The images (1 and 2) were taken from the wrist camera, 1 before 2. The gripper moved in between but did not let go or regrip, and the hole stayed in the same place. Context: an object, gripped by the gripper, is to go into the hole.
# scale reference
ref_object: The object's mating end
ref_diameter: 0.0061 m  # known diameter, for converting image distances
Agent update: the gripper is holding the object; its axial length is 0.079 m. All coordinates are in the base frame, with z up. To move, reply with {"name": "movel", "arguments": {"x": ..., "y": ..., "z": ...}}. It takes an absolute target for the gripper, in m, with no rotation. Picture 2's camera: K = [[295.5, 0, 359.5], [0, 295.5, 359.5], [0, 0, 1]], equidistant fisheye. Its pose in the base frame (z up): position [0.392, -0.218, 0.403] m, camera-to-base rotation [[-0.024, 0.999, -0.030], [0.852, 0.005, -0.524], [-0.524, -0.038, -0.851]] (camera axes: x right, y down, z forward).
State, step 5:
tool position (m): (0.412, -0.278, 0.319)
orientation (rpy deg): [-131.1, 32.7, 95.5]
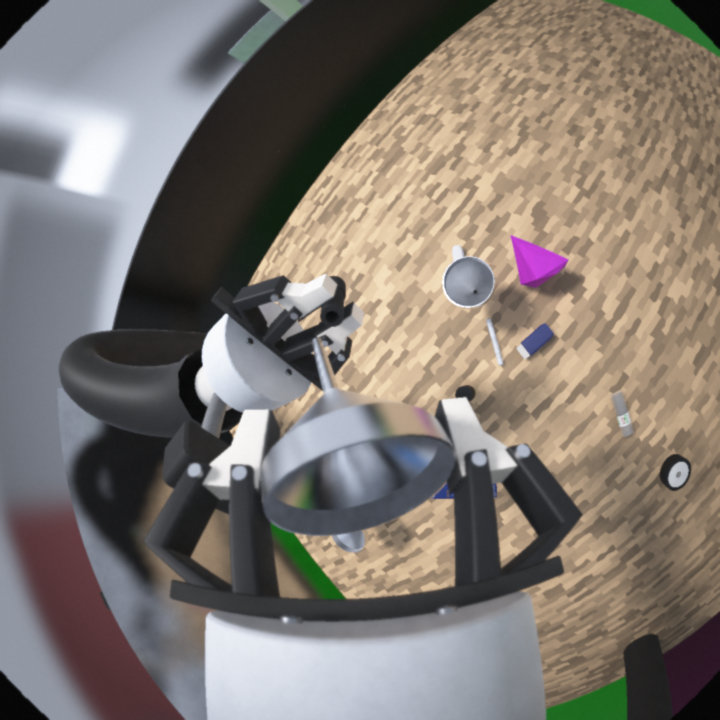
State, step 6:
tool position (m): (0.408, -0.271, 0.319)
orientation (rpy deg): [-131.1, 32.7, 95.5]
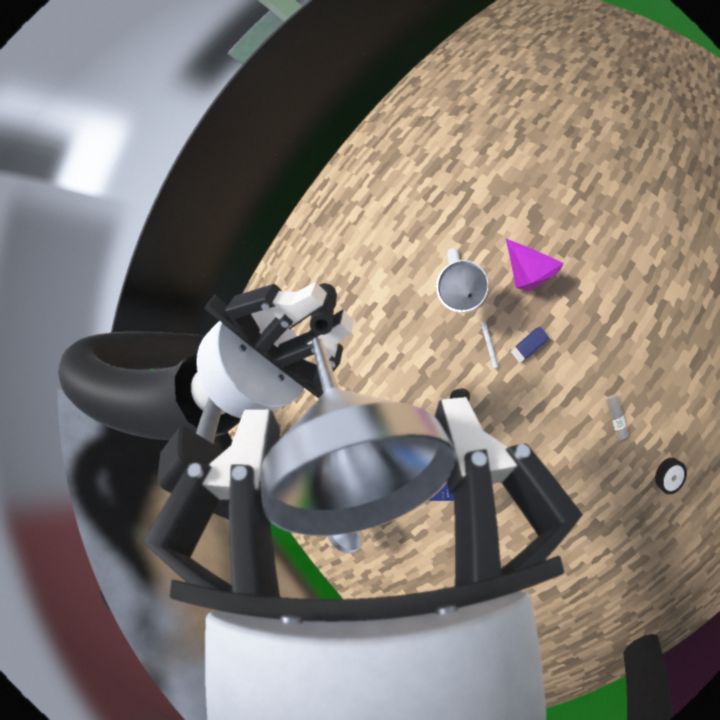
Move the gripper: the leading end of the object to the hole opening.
{"name": "movel", "arguments": {"x": 0.397, "y": -0.284, "z": 0.300}}
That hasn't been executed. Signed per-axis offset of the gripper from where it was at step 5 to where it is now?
(-0.004, 0.007, 0.000)
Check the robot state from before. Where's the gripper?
(0.408, -0.271, 0.319)
